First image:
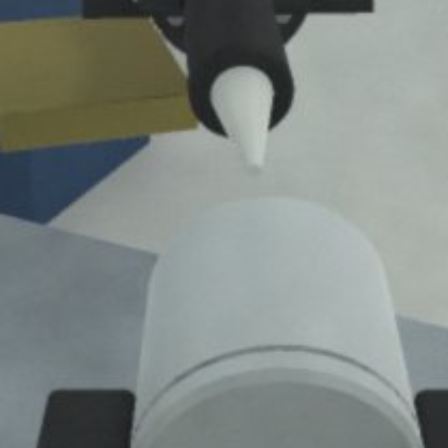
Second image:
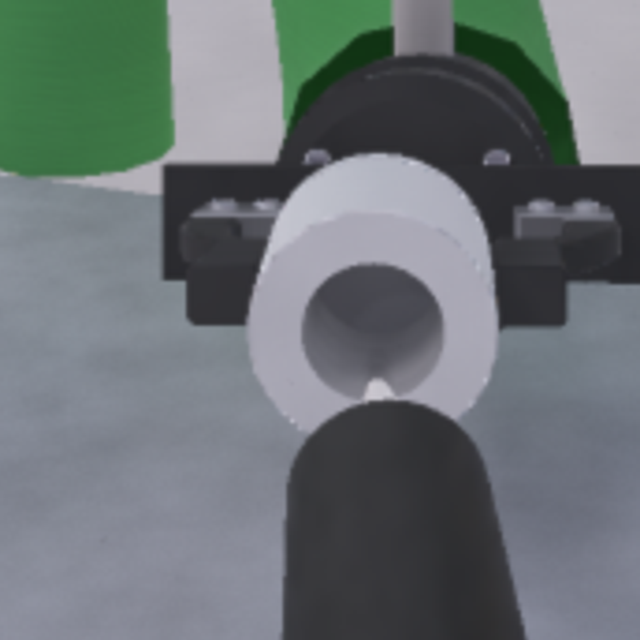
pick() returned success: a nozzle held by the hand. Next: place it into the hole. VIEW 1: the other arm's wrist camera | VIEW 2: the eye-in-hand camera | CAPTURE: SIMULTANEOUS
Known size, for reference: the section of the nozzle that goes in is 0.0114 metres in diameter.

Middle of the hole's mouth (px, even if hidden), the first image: (268, 296)
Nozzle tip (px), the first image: (254, 170)
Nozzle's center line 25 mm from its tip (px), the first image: (242, 99)
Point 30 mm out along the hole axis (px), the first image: (261, 177)
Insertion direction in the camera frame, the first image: [0.04, 0.37, -0.93]
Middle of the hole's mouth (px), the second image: (373, 332)
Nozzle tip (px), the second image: (377, 389)
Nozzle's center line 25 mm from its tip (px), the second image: (387, 482)
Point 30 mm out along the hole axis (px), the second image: (365, 419)
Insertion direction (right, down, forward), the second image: [0.02, -0.17, 0.99]
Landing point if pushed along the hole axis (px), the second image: (383, 312)
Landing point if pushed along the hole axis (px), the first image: (258, 280)

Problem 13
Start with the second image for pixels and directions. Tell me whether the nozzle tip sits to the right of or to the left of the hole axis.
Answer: Right

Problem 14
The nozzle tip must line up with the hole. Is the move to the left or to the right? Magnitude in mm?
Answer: 1.1 mm left

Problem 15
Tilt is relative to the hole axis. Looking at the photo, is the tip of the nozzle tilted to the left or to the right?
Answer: To the left.

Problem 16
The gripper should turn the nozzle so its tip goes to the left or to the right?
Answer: So the tip goes to the right.

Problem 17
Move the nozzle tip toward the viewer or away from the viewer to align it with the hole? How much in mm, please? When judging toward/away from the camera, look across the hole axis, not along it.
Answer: 2.8 mm away

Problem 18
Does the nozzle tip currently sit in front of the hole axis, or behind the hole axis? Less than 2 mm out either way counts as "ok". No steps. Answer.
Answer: In front

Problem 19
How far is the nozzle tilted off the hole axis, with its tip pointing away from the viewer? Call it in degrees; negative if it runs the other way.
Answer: -1

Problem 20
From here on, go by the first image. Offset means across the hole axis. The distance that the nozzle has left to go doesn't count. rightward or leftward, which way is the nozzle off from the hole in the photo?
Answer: leftward

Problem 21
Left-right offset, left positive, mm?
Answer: 1.2 mm

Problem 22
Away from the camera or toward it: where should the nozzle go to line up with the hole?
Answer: Away from it

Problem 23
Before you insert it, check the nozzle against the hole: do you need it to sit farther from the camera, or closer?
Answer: Farther
